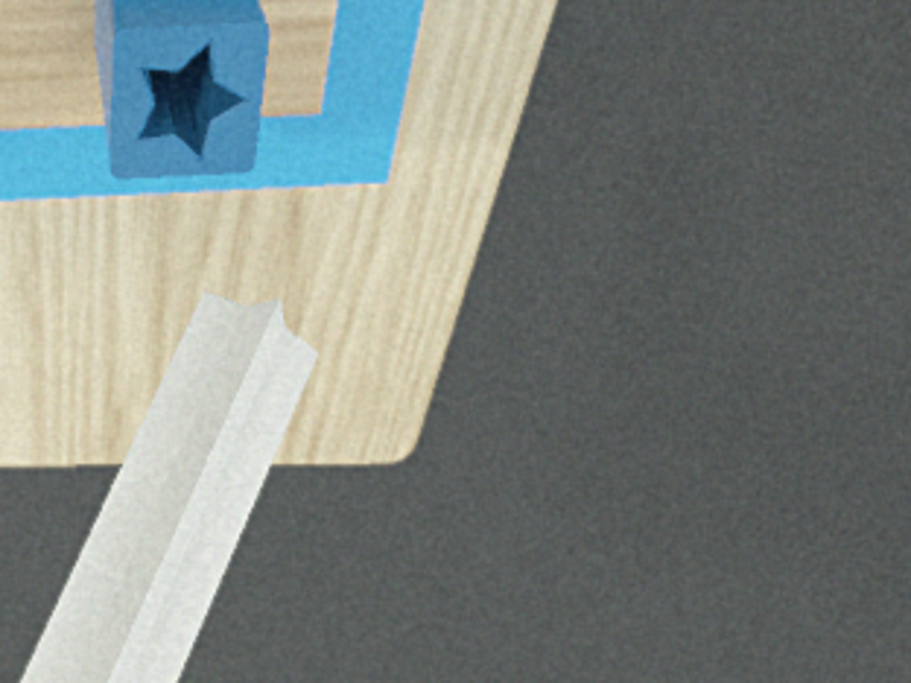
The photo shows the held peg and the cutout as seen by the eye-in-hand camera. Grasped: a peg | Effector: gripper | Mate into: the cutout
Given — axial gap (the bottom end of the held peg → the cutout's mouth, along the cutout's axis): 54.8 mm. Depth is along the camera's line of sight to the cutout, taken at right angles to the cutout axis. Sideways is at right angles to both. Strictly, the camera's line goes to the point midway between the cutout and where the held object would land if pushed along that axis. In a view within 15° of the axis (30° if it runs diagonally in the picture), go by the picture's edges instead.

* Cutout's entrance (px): [186, 104]
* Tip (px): [255, 328]
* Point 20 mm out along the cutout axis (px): [200, 165]
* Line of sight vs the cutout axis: 24°
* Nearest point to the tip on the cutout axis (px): [229, 295]
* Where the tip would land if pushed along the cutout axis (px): [208, 135]

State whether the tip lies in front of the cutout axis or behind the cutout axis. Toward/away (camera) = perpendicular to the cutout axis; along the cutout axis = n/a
Behind

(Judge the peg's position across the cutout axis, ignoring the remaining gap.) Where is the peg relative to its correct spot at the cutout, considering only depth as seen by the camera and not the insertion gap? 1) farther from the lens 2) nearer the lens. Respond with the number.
1

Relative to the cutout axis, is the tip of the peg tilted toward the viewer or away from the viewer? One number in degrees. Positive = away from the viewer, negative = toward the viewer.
-14

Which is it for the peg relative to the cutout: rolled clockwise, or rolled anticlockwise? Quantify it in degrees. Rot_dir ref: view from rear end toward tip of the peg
1° clockwise

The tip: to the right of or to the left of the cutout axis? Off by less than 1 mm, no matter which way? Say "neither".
Right

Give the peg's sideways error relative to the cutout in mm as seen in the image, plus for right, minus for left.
+2 mm
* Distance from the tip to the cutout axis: 6 mm
